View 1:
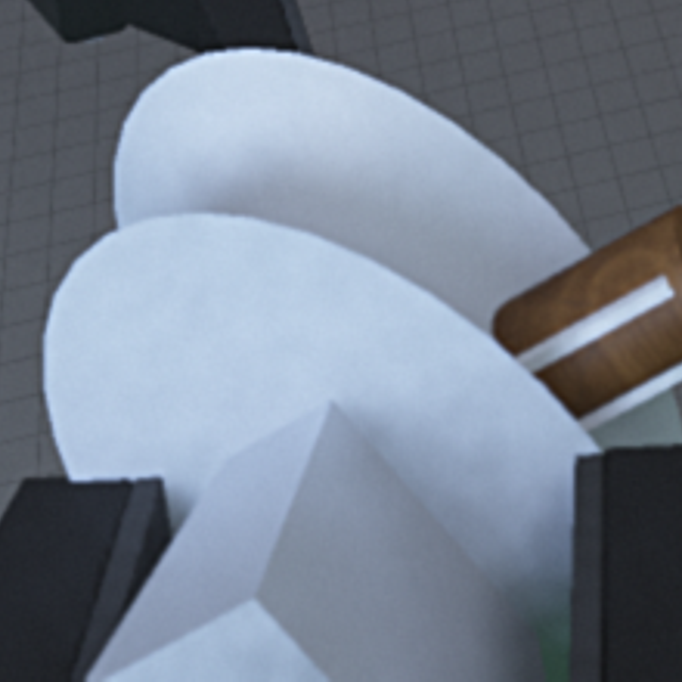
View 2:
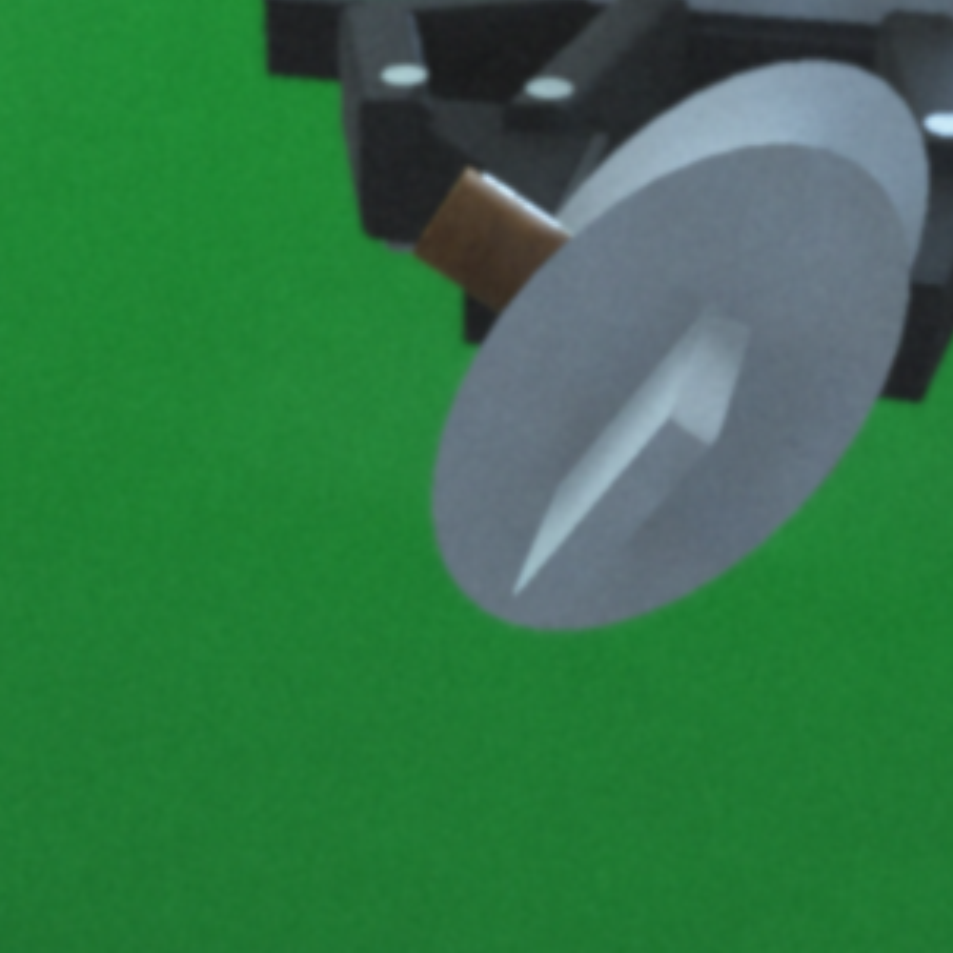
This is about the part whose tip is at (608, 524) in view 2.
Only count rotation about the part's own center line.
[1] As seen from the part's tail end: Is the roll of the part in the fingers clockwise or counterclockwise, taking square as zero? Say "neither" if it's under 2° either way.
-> counterclockwise

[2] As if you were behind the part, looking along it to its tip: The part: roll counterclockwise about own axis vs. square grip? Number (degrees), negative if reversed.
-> +30
